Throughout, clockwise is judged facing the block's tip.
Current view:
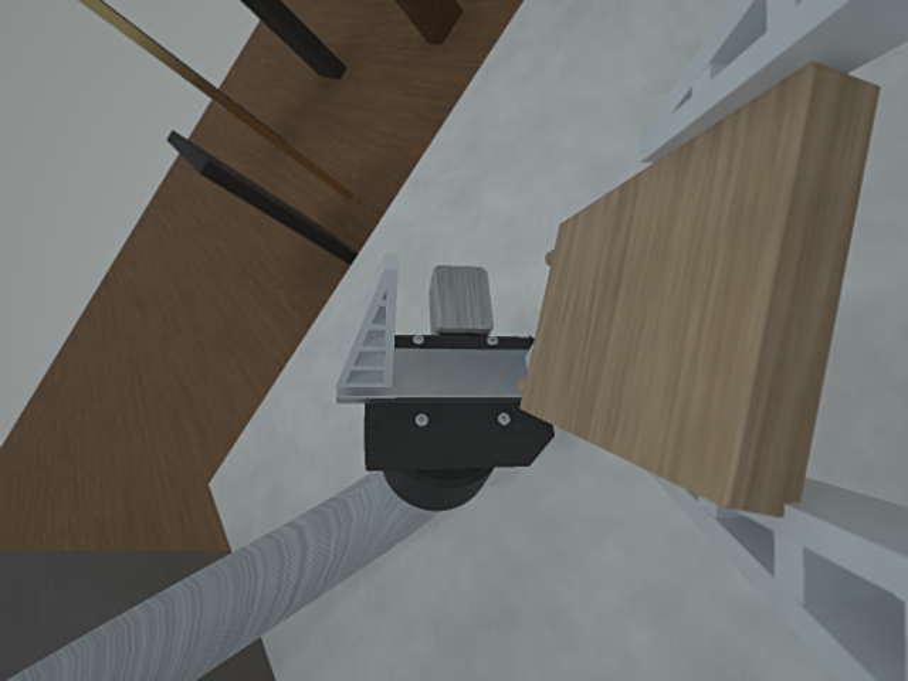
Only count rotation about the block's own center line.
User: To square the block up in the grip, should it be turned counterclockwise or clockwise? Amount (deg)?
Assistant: clockwise, 14 deg
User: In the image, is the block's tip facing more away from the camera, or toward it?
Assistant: away
